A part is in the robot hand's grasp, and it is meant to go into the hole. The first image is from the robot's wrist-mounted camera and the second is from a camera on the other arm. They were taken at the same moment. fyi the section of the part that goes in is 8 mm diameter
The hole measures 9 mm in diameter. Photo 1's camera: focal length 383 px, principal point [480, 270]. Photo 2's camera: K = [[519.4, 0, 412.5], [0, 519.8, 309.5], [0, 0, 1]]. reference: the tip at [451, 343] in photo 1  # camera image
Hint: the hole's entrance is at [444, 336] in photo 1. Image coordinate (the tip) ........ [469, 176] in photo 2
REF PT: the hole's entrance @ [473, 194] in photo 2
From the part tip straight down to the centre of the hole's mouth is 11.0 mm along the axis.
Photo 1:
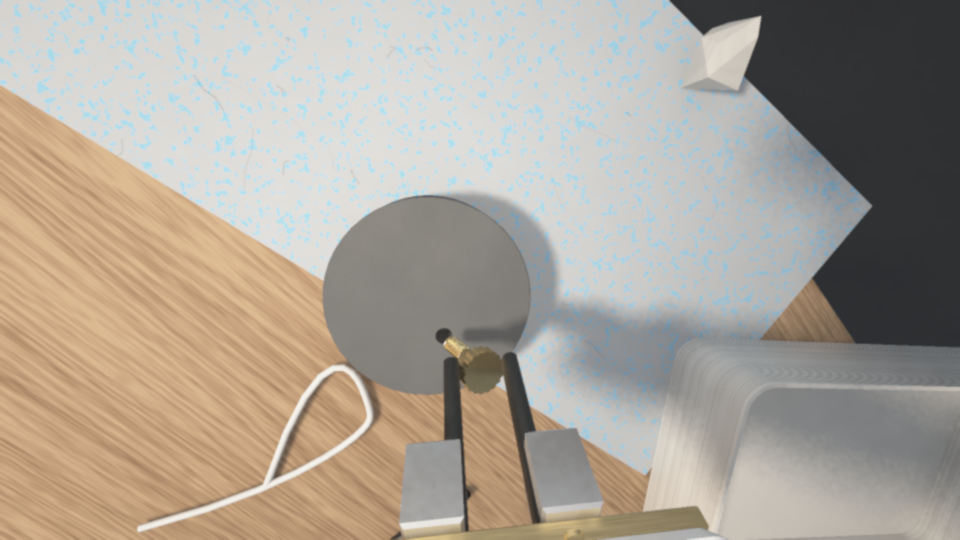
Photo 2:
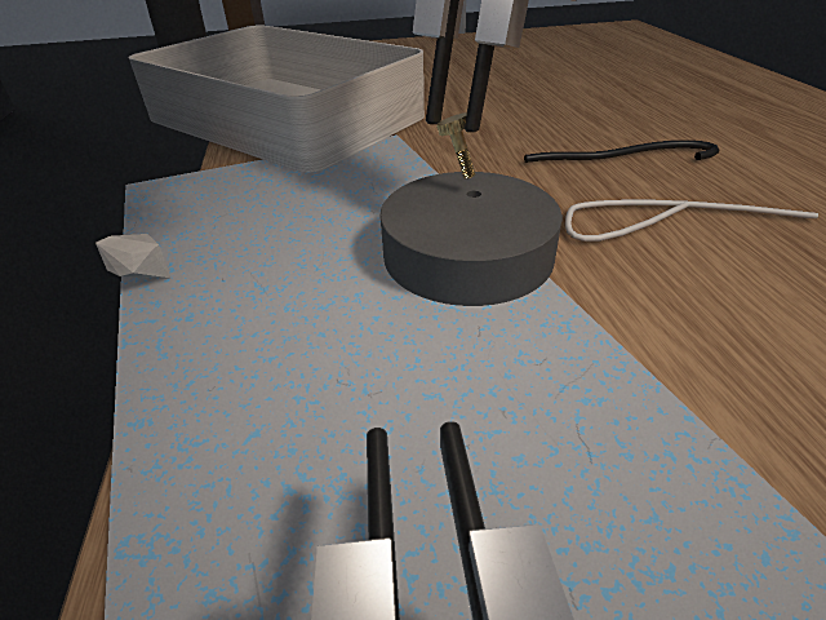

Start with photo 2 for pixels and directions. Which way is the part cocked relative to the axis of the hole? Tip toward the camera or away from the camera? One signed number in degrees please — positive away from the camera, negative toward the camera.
-9
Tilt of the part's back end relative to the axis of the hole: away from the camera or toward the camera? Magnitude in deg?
Away, 9°
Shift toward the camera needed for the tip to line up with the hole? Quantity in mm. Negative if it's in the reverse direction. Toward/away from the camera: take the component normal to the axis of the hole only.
+1
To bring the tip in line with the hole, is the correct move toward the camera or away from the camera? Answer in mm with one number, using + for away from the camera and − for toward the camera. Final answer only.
-1
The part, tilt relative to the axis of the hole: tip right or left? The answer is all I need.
Right
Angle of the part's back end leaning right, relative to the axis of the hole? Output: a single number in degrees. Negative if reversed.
-19
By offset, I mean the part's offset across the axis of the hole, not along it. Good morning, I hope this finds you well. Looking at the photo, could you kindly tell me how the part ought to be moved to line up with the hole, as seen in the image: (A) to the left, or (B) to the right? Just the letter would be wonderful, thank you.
B
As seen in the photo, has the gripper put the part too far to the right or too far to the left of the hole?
It has put it too far to the left.
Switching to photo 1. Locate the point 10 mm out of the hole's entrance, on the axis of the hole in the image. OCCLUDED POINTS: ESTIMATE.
[444, 343]
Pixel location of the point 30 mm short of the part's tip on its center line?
[478, 367]
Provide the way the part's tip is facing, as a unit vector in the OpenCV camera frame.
[-0.46, -0.18, 0.87]
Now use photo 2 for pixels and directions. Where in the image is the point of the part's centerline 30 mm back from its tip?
[454, 128]
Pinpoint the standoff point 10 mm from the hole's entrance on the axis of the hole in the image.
[474, 179]
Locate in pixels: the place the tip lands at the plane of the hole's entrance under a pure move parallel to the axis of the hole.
[469, 193]
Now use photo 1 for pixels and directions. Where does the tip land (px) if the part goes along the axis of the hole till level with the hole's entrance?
[450, 335]
